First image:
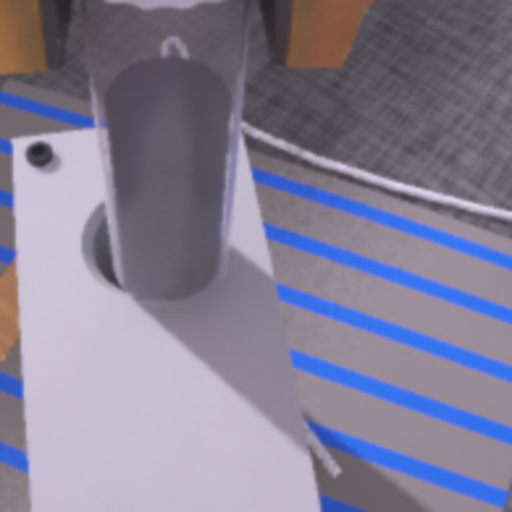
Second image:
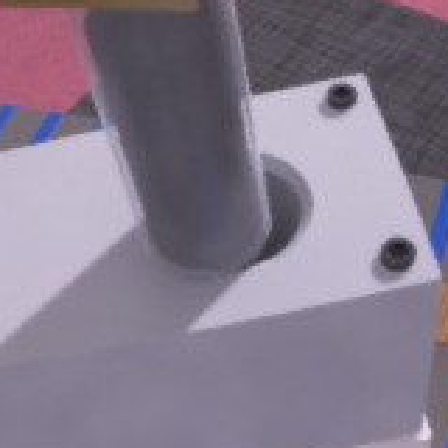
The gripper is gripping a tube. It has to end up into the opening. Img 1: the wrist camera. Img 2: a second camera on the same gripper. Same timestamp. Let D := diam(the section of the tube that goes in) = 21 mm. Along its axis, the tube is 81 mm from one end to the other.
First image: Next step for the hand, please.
Shift the tube 4 mm left and 5 mm away from the camera. Then guide it straight in.

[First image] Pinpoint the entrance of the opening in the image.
(149, 240)

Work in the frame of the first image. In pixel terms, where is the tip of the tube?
(170, 261)

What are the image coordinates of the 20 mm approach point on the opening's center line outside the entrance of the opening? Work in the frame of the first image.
(145, 177)

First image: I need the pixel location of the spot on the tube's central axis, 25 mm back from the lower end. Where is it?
(169, 183)

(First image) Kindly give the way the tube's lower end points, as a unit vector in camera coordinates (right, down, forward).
[0.04, 0.47, 0.88]

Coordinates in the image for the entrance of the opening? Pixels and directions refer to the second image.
(235, 208)

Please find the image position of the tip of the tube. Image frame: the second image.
(206, 230)

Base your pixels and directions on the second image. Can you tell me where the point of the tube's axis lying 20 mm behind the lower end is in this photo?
(185, 145)

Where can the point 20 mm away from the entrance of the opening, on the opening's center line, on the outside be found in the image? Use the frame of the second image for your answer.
(217, 122)

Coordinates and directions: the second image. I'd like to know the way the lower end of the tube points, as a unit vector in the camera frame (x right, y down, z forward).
[0.25, 0.64, 0.72]

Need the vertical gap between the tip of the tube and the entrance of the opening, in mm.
0

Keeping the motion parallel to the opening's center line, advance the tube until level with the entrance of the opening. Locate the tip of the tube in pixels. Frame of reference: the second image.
(206, 230)

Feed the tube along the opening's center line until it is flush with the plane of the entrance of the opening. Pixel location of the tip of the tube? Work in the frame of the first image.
(170, 262)

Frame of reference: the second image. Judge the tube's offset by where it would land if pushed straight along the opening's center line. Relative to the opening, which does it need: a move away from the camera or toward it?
away

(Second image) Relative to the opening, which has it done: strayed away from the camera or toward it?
toward
